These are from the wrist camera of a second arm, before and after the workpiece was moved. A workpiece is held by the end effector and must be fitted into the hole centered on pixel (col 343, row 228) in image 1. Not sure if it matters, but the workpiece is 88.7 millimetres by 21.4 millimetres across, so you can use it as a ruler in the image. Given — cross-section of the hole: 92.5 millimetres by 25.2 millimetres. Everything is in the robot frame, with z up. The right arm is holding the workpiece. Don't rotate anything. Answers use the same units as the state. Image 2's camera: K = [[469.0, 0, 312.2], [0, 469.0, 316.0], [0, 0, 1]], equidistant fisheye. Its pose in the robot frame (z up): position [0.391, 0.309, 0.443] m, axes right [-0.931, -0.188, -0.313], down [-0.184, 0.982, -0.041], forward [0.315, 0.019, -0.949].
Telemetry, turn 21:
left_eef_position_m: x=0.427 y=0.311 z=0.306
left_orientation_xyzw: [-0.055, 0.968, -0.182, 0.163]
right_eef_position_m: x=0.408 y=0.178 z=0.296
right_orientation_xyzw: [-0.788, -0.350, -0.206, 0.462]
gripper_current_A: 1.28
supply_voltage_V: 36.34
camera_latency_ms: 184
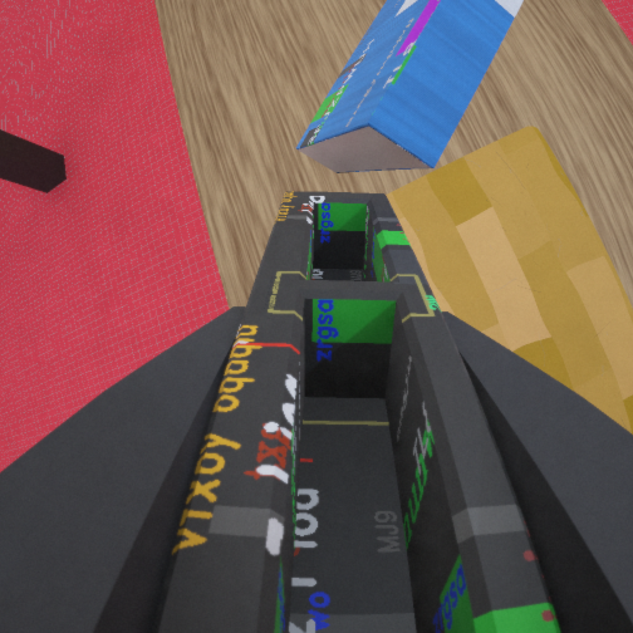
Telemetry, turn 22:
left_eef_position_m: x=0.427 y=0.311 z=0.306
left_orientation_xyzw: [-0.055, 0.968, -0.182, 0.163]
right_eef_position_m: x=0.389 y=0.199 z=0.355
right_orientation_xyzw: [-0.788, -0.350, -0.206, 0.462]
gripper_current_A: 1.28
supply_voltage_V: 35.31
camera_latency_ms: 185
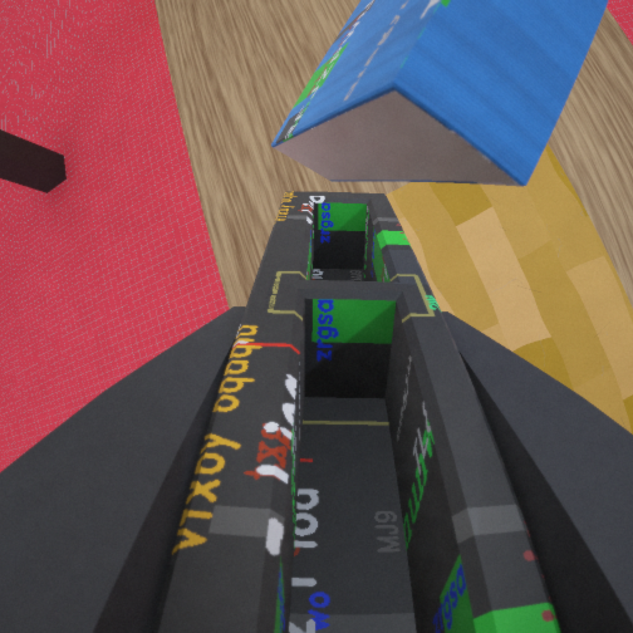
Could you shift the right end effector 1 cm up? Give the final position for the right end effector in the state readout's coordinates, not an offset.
x=0.389 y=0.199 z=0.365
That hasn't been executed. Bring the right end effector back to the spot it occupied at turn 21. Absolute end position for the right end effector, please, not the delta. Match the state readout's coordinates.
x=0.408 y=0.178 z=0.296
